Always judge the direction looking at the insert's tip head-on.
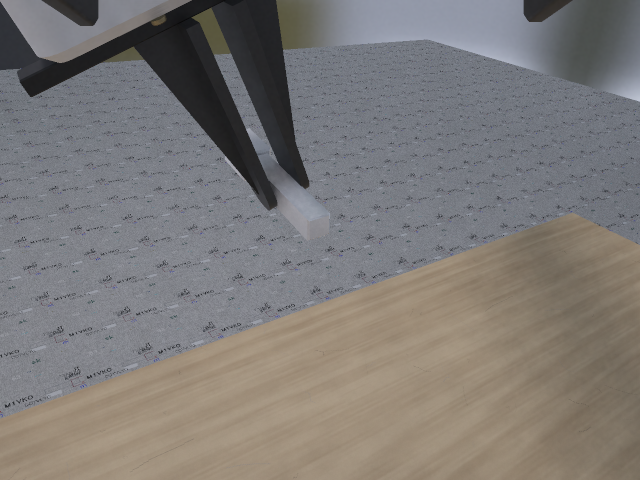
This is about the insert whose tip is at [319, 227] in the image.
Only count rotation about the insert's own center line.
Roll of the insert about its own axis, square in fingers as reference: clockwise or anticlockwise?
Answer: clockwise

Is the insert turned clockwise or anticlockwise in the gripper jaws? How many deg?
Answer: 18.8° clockwise
